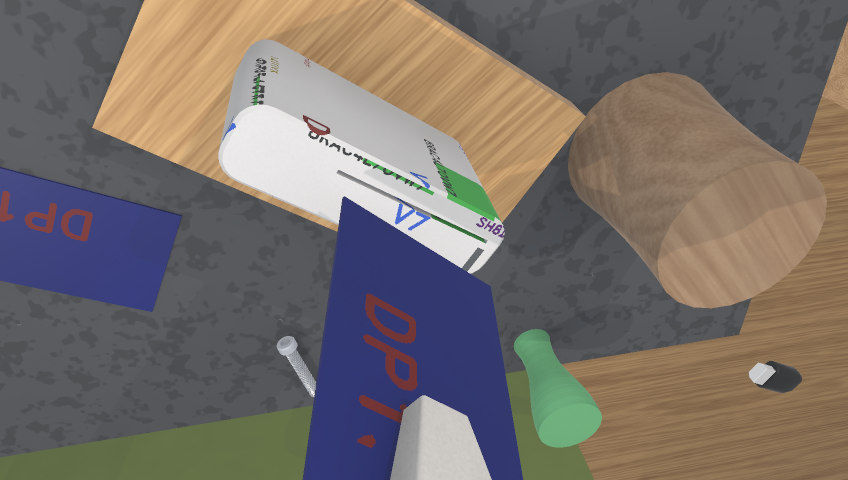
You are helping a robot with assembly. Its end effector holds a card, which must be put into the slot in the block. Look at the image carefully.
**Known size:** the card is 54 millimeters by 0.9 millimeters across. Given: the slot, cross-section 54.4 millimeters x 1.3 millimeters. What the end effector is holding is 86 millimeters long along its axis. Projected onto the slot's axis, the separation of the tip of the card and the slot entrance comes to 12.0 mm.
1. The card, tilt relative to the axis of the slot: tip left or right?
Right

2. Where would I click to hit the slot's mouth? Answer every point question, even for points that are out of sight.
(416, 208)

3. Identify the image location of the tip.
(420, 244)

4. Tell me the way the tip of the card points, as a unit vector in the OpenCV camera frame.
[-0.02, -0.60, 0.80]

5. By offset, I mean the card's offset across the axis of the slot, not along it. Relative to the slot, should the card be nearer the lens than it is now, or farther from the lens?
Nearer

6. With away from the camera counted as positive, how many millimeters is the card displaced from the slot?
4.2 mm

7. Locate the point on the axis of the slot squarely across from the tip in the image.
(424, 230)

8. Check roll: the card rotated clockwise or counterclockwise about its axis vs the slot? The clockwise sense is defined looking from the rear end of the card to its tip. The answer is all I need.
Clockwise

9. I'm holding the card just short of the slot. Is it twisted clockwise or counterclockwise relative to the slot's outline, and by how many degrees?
Clockwise, 5 degrees.

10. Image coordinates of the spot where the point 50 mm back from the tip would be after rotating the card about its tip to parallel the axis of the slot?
(460, 372)

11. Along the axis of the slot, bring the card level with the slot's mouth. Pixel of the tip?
(413, 222)
